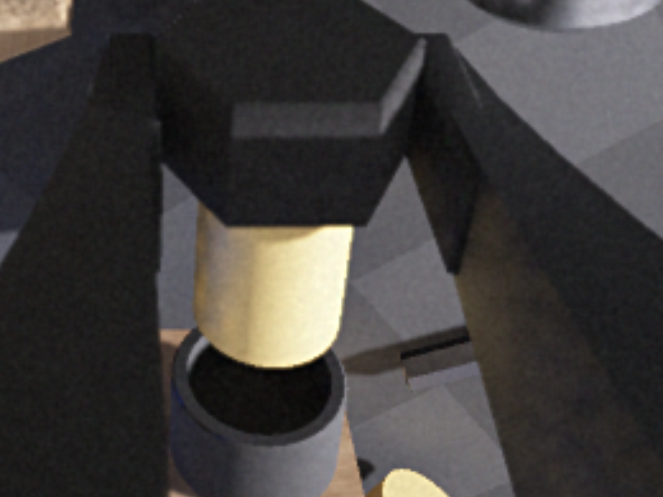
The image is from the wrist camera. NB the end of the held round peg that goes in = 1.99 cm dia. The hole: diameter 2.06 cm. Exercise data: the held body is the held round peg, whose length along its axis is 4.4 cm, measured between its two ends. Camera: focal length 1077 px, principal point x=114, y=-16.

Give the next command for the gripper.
It's lined up and straight, so slide it straight in.
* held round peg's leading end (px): x=265, y=309
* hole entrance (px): x=258, y=374
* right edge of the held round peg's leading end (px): x=338, y=319
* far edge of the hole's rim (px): x=263, y=320
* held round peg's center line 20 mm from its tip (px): x=275, y=195
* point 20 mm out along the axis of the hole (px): x=268, y=269
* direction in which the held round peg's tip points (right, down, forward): [0.00, 0.88, 0.48]
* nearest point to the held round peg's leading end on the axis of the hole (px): x=264, y=309
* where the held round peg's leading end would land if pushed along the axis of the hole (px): x=259, y=374
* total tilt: 0 deg
